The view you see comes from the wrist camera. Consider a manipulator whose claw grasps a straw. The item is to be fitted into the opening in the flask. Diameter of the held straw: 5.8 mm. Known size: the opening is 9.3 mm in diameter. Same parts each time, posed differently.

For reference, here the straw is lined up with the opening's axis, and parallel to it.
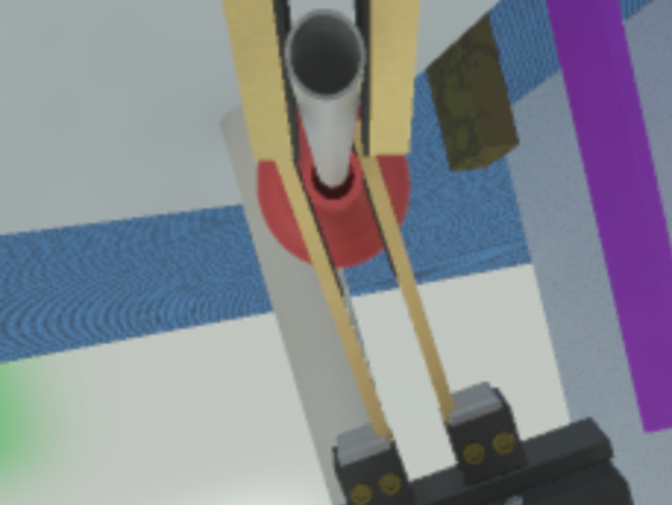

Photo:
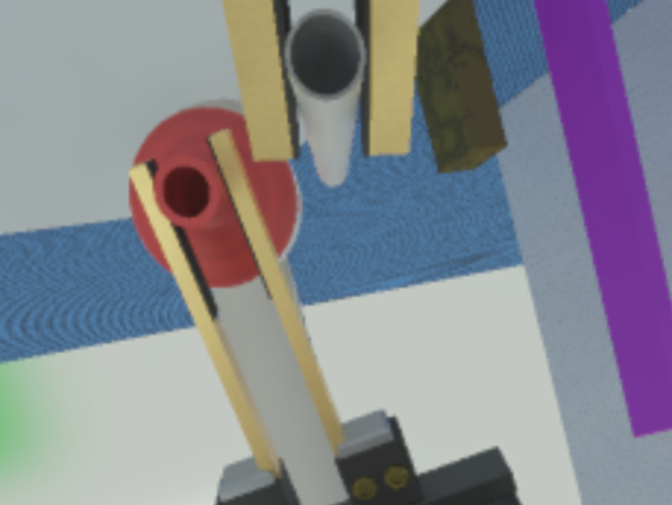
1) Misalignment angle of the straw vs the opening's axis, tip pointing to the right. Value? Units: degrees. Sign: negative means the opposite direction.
0

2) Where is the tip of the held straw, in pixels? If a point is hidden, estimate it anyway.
(332, 169)

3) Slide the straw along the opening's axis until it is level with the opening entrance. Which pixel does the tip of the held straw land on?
(332, 170)

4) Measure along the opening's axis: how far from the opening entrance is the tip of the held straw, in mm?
Hard to tell when looking along the axis: probably 0 to 6 mm. A side view would settle it.

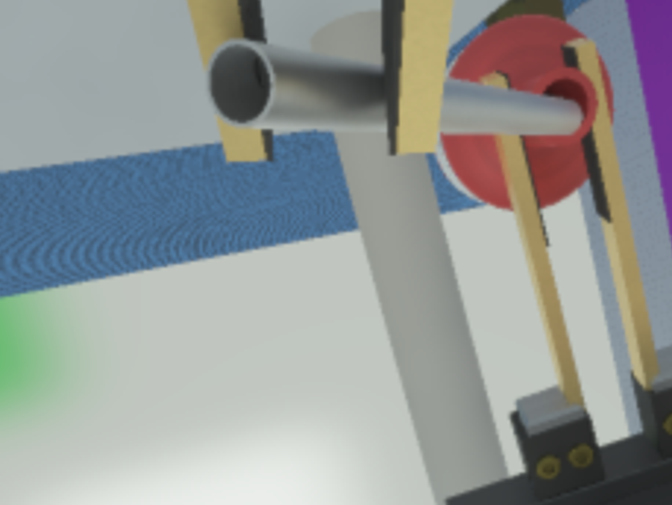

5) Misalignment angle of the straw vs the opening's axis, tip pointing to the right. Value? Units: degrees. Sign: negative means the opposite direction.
21

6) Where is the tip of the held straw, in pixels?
(566, 118)

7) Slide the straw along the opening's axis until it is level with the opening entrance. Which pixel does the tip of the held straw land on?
(563, 118)

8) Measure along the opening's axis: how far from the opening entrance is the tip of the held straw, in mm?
Hard to tell when looking along the axis: probably 0 to 7 mm. A side view would settle it.

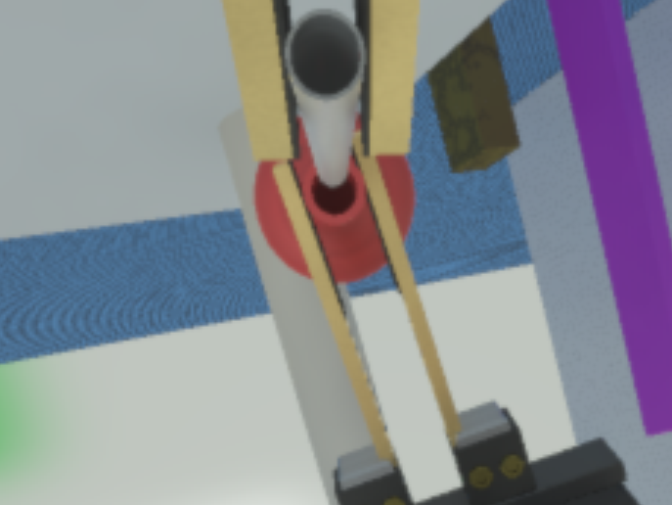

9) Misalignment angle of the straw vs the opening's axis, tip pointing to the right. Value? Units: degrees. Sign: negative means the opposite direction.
0

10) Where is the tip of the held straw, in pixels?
(332, 169)

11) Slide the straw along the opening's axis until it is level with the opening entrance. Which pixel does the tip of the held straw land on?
(332, 172)

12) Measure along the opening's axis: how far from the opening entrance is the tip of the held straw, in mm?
Hard to tell when looking along the axis: probably 0 to 14 mm. A side view would settle it.

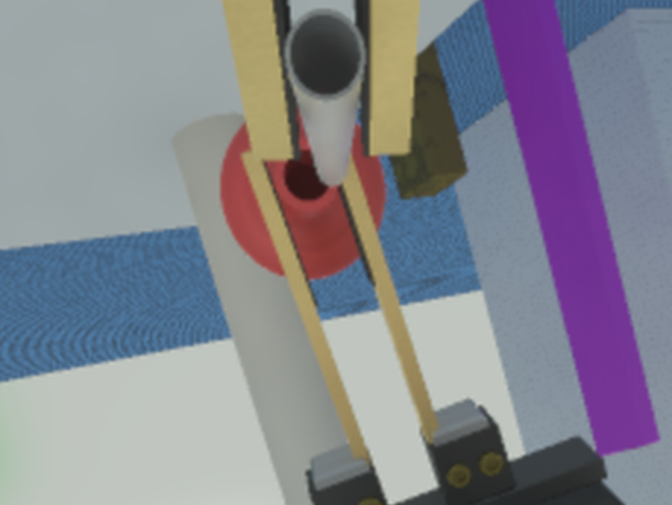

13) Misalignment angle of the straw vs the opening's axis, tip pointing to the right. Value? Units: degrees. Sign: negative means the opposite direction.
3

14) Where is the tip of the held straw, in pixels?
(332, 169)

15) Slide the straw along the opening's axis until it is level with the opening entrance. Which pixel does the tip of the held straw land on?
(331, 171)

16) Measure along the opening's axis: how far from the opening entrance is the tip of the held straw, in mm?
Hard to tell when looking along the axis: probably 0 to 8 mm. A side view would settle it.
